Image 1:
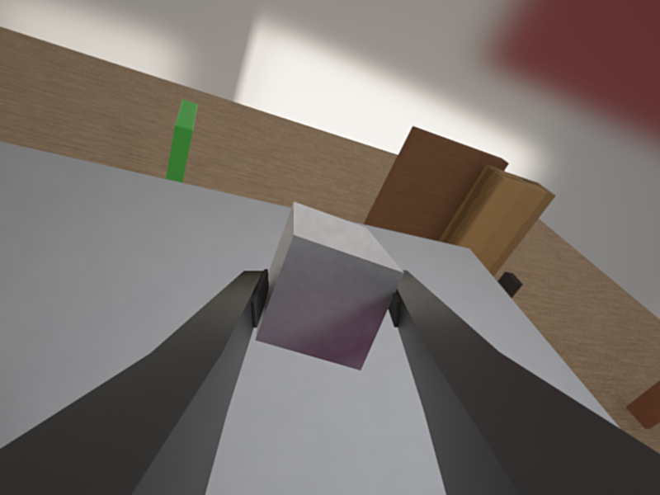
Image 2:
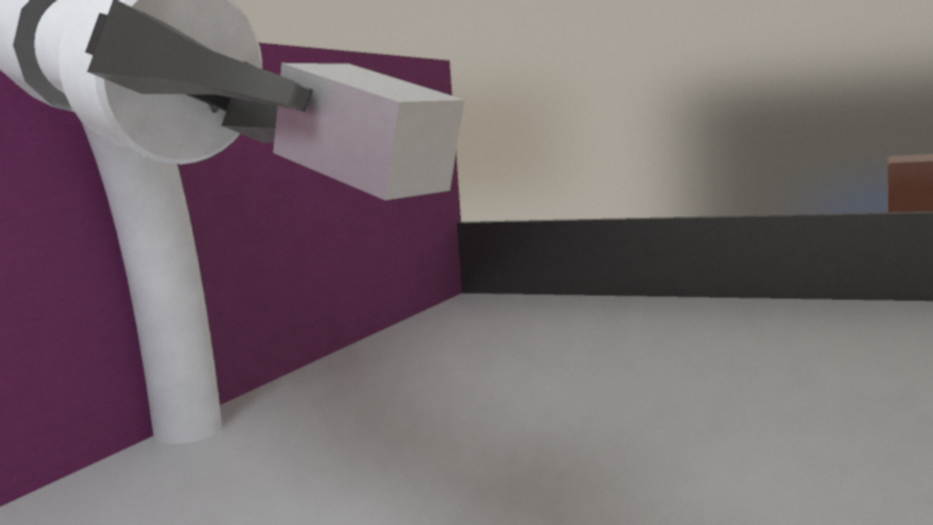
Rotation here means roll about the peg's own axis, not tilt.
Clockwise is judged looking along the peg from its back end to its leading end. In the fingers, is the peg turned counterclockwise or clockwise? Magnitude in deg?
clockwise, 21°
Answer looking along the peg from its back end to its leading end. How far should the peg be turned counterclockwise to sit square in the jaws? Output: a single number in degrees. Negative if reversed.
21
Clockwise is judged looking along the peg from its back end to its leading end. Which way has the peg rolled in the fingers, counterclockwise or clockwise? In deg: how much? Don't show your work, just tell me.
clockwise, 21°
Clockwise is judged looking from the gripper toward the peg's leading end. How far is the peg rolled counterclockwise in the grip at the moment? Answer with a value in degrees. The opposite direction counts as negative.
-21
